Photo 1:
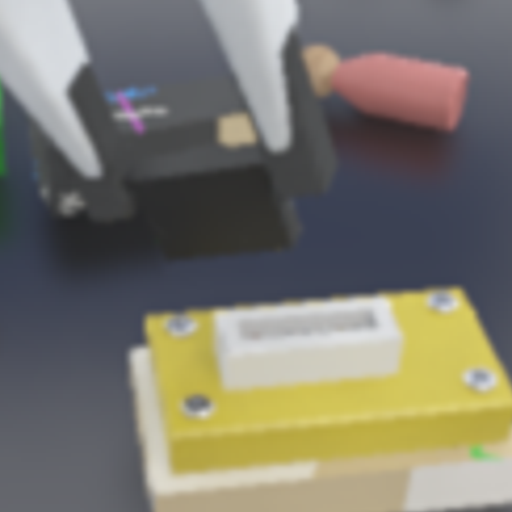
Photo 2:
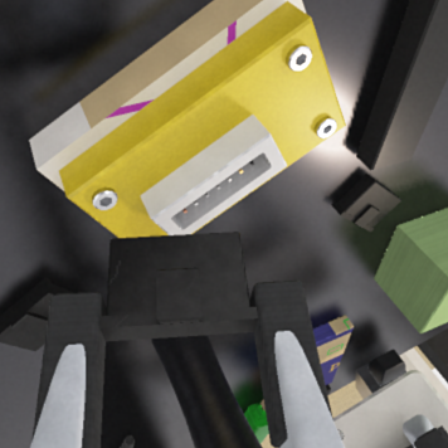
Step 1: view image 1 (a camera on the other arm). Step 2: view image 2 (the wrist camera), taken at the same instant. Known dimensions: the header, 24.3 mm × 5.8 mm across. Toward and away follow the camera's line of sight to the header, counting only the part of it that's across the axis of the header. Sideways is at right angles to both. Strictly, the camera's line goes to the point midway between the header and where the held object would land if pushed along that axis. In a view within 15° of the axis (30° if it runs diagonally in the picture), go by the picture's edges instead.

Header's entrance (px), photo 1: (307, 324)
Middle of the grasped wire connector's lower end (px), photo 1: (232, 246)
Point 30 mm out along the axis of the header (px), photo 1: (321, 163)
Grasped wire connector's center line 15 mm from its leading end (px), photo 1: (202, 172)
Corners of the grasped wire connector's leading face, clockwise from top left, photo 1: (175, 242), (302, 228), (294, 250), (165, 263)
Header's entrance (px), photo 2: (221, 192)
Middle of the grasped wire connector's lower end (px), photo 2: (175, 241)
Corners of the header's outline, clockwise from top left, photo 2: (169, 218), (263, 151), (272, 167), (182, 230)
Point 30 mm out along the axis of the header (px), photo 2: (294, 302)
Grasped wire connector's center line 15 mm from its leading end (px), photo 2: (179, 317)
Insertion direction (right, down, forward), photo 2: [-0.38, -0.64, 0.67]
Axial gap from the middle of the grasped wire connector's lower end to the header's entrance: 11.0 mm
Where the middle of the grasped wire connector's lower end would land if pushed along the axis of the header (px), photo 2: (156, 204)
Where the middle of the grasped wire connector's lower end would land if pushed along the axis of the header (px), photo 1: (231, 300)
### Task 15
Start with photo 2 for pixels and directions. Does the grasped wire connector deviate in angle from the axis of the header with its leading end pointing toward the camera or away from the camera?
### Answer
Toward
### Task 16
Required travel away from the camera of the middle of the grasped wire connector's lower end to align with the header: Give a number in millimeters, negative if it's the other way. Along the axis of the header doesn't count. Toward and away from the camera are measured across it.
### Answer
+7.1
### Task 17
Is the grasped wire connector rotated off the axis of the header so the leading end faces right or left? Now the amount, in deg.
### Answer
Right, 20 deg
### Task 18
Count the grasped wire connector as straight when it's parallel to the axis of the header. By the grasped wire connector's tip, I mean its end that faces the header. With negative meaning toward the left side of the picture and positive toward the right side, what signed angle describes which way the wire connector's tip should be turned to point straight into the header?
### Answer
-20°
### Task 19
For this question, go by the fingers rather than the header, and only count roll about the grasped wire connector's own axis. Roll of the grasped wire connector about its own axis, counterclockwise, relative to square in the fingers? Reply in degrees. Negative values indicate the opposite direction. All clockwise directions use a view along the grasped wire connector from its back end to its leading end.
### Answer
0
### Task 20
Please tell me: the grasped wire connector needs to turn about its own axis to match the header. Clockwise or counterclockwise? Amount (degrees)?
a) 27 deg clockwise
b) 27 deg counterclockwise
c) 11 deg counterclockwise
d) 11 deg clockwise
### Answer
b
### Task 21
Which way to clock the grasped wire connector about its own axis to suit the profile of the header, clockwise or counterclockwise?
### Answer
Counterclockwise
